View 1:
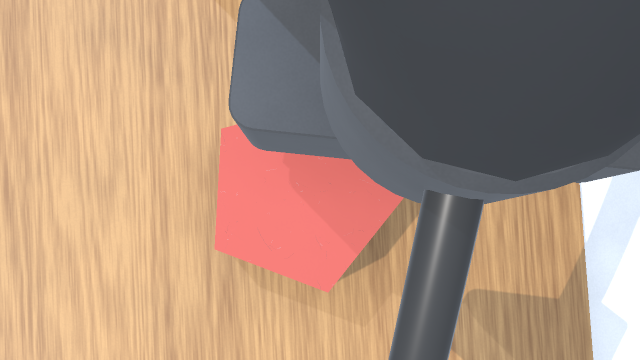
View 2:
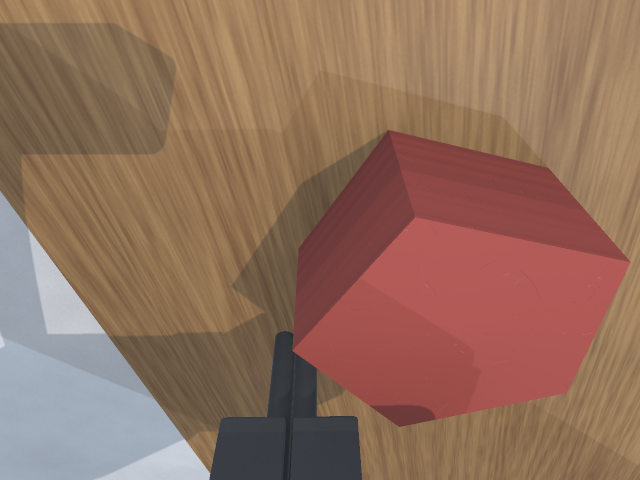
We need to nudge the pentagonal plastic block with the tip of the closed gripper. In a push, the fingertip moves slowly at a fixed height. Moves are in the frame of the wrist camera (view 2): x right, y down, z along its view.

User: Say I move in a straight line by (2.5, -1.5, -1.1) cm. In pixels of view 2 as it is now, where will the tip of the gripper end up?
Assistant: (373, 303)

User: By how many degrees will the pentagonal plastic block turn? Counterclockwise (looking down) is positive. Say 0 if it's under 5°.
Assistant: 0
